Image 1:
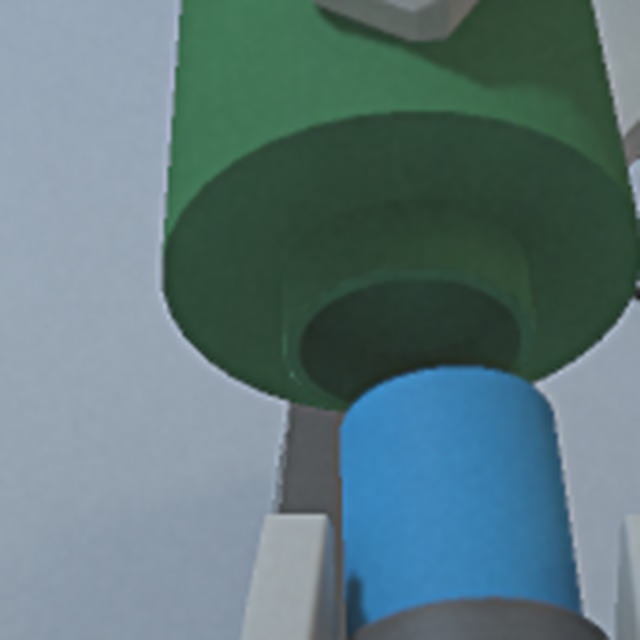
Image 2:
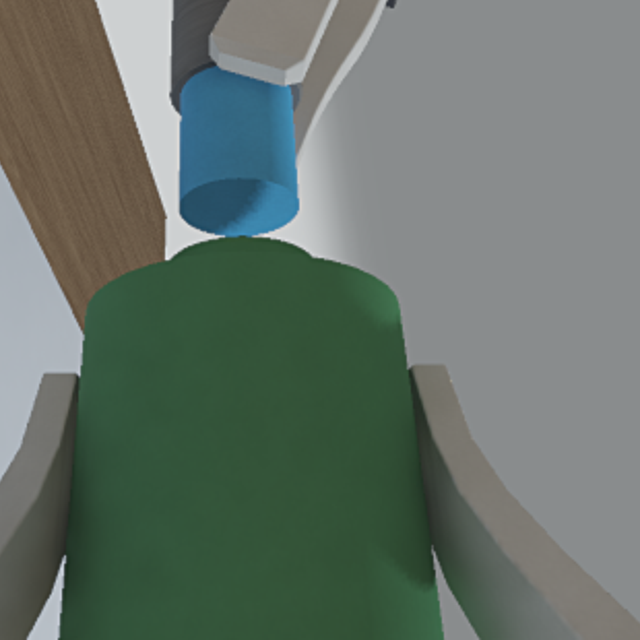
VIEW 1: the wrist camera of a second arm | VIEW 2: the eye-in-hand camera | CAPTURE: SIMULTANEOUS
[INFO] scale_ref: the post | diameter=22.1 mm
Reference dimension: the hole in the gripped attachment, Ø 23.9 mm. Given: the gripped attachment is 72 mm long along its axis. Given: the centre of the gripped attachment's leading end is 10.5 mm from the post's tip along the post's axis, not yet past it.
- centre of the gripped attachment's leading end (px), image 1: [410, 348]
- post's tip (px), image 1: [448, 430]
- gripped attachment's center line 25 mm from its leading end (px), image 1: [398, 177]
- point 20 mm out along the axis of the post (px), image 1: [435, 279]
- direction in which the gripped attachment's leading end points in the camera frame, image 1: [0.09, 0.72, -0.69]
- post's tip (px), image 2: [238, 209]
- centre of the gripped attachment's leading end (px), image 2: [241, 269]
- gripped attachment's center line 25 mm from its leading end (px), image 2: [244, 411]
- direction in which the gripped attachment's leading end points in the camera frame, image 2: [-0.01, -0.84, 0.55]
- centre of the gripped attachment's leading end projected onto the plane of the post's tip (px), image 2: [239, 217]
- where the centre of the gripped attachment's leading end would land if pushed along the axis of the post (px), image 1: [416, 431]
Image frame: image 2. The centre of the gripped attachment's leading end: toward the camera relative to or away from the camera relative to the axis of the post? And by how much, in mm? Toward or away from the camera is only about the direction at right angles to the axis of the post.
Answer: 3.3 mm away
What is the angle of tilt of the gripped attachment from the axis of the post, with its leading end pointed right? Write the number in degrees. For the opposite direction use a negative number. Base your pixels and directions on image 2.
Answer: 0
